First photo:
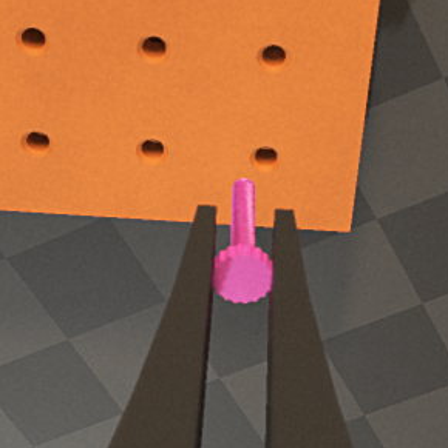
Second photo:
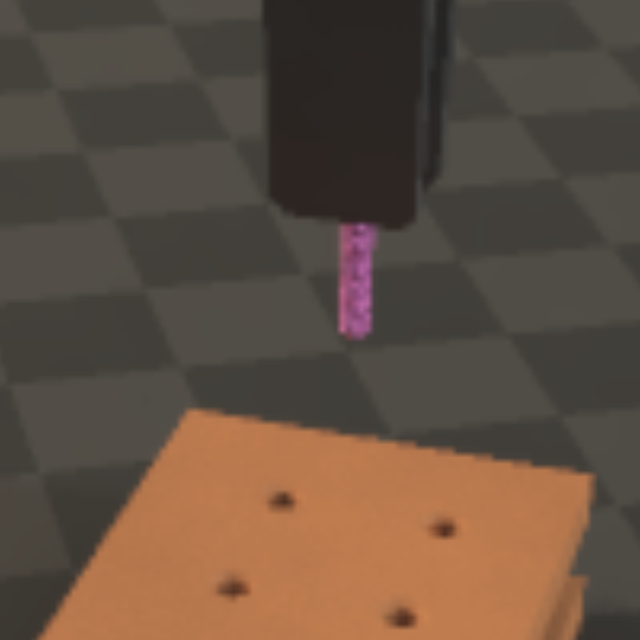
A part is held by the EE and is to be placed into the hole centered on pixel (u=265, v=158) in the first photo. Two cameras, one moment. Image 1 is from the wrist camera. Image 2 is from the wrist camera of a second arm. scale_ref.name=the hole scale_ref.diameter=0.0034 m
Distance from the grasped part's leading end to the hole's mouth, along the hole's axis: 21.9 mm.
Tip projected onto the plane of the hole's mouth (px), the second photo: [347, 524]
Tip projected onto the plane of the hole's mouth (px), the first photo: [248, 103]
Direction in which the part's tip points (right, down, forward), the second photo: [-0.05, 0.89, 0.45]
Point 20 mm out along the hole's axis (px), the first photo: [263, 237]
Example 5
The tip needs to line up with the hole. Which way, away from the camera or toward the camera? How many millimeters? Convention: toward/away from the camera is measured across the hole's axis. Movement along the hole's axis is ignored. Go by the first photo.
Away, 9.1 mm
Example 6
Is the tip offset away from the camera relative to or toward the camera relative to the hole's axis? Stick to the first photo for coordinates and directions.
Toward
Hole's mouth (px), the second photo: [443, 523]
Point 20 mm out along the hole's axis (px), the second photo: [453, 346]
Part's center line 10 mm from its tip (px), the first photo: [243, 231]
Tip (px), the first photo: [243, 187]
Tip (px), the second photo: [354, 329]
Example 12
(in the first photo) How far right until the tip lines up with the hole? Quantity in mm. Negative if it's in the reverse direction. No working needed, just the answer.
2.9
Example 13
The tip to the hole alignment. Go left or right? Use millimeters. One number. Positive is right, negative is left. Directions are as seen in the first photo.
2.9
